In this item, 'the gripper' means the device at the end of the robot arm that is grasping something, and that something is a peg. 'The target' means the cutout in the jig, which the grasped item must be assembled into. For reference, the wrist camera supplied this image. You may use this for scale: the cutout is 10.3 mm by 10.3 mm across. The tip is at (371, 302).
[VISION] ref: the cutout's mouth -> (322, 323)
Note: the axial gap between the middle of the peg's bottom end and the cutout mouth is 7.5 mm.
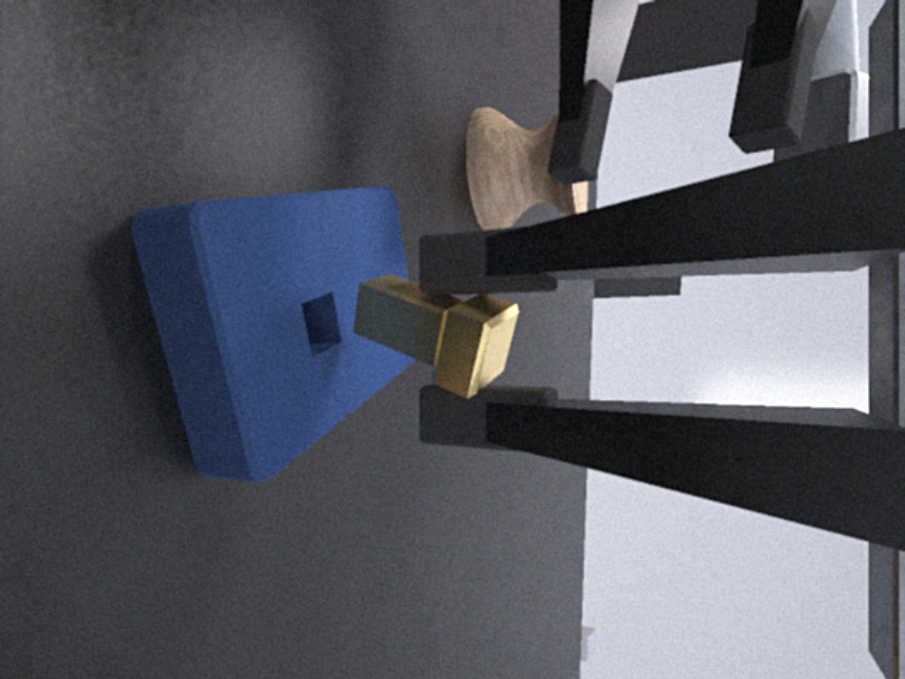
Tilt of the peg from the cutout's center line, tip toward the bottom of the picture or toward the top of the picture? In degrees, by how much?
20.4° up

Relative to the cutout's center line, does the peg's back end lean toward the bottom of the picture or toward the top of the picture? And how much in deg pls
20.4° down

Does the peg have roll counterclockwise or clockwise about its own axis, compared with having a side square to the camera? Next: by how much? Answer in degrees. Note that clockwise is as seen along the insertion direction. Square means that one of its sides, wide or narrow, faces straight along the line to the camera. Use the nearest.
24.4° counterclockwise

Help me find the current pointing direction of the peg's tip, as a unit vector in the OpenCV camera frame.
[-0.87, -0.34, 0.36]

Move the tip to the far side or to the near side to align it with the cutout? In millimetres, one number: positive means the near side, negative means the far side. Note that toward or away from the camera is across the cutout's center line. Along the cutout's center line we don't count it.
+5.9

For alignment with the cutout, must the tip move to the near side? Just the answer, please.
yes

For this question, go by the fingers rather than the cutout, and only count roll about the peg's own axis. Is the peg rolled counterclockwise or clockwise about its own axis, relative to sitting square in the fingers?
counterclockwise

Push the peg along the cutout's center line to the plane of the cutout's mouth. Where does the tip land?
(339, 303)

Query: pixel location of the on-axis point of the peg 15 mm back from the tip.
(437, 328)

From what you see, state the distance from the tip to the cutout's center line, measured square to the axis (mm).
7.0
